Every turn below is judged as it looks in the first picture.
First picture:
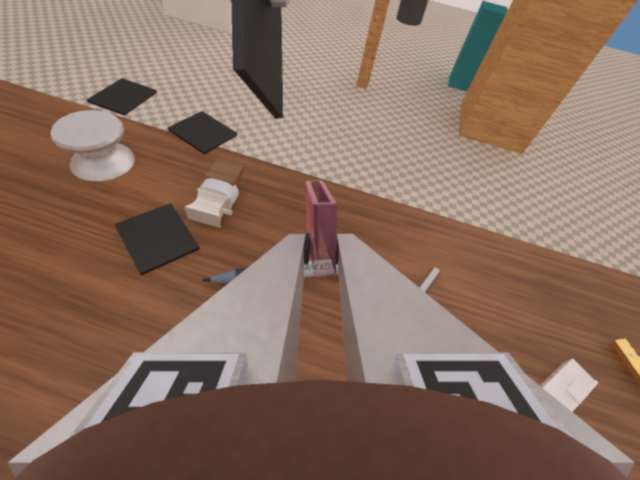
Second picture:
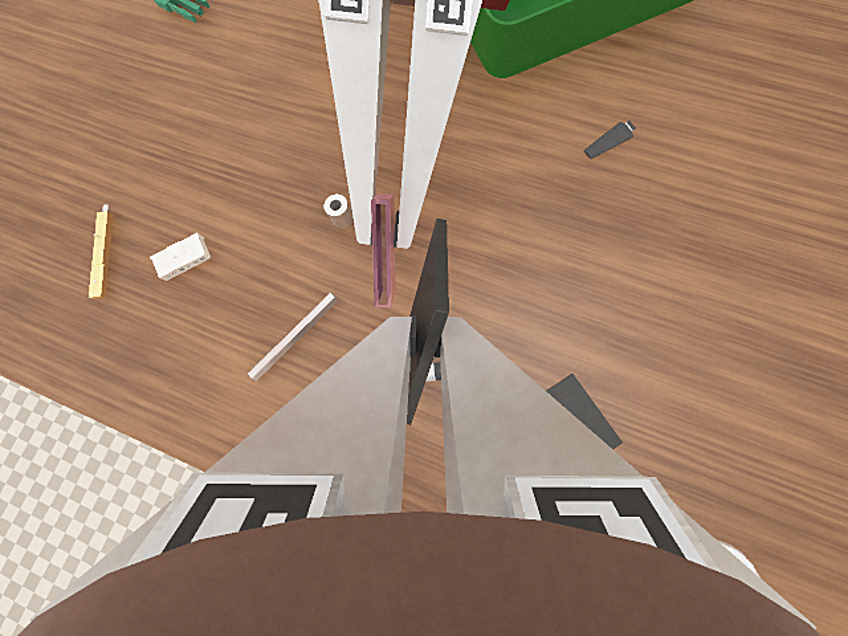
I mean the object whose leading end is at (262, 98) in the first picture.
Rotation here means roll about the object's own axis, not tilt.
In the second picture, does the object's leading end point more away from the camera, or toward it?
away
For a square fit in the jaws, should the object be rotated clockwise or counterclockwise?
clockwise
